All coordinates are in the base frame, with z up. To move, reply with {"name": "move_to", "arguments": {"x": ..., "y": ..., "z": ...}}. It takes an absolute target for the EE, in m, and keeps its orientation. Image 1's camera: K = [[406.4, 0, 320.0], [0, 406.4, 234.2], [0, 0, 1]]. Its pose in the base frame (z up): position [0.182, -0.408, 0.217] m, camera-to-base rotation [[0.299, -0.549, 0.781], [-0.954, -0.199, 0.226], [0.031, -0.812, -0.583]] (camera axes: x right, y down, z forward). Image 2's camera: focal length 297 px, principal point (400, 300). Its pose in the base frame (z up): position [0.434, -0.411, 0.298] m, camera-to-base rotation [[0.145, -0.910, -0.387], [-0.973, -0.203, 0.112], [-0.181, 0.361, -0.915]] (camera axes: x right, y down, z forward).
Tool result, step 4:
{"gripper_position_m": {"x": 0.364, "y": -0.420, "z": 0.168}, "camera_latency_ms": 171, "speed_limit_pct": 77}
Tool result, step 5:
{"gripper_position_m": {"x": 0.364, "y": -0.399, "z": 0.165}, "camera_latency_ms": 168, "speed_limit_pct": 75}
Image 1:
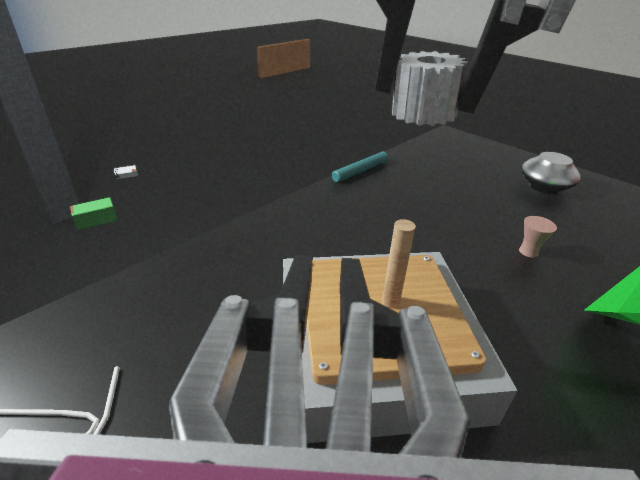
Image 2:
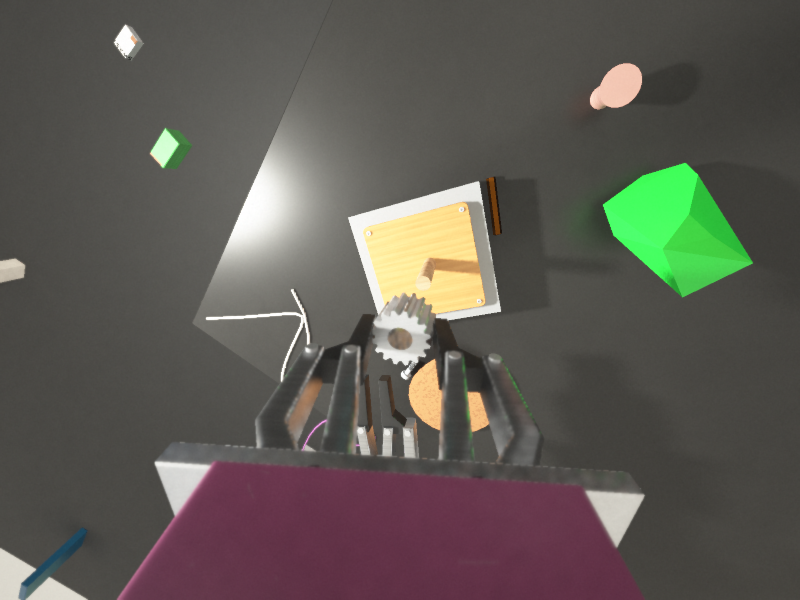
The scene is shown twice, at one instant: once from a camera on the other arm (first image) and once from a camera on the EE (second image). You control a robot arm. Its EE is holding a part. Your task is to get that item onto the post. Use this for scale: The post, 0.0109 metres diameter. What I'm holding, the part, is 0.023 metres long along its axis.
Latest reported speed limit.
75%

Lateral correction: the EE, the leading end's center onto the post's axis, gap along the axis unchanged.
{"name": "move_to", "arguments": {"x": 0.364, "y": -0.400, "z": 0.165}}

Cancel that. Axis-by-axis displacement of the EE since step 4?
{"x": 0.000, "y": 0.021, "z": -0.003}

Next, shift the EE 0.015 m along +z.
{"name": "move_to", "arguments": {"x": 0.364, "y": -0.399, "z": 0.180}}
